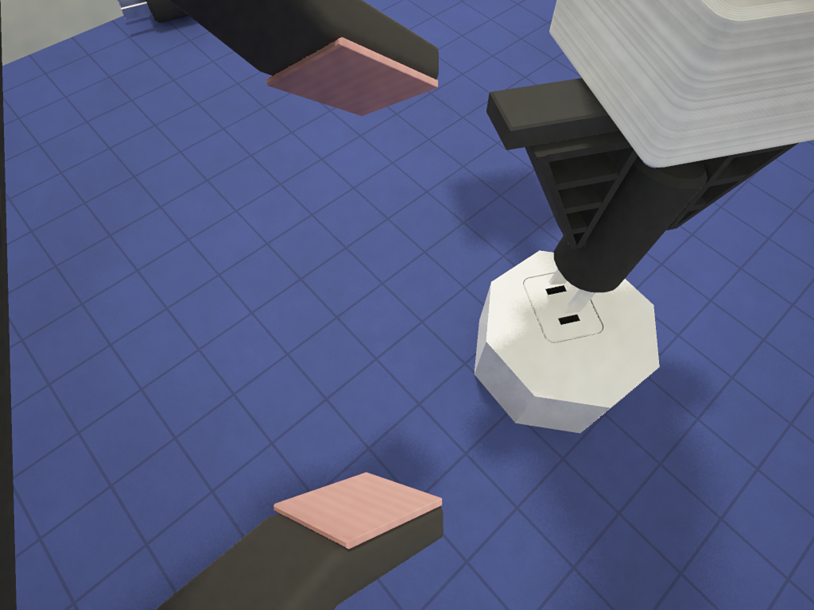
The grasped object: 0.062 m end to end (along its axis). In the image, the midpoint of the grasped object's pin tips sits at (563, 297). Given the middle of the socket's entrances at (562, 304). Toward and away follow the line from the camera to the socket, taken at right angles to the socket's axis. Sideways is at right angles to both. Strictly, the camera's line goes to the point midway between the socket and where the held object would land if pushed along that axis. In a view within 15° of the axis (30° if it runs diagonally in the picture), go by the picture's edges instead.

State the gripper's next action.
Tilt the grasped object's upper end 5° to the left and 13° toward the viewer, pivoting on its lower end. Shift the grasped object 1 mm to the right and 1 mm away from the viewer. Then slide it straight in.
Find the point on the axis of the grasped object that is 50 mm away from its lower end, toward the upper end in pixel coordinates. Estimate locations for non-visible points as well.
(643, 189)
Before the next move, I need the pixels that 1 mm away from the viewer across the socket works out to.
2.3
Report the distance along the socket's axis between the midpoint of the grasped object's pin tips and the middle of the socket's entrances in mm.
6 mm
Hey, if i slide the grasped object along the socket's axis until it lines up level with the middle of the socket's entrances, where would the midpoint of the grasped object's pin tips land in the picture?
(559, 305)
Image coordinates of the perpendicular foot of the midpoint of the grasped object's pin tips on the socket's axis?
(567, 296)
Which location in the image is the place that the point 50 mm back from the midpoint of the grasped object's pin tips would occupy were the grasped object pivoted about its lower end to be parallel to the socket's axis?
(616, 204)
